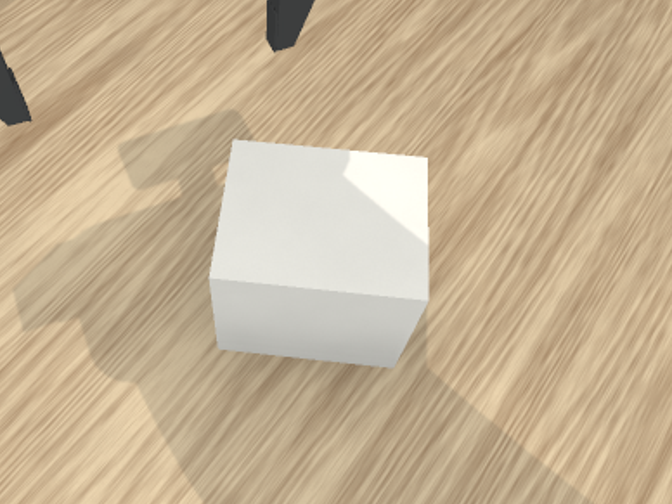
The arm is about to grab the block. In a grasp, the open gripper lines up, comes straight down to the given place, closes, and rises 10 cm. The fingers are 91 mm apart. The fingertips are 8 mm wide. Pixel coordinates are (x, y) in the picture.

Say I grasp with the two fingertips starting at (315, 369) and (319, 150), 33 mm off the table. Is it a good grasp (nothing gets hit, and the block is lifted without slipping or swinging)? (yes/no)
yes
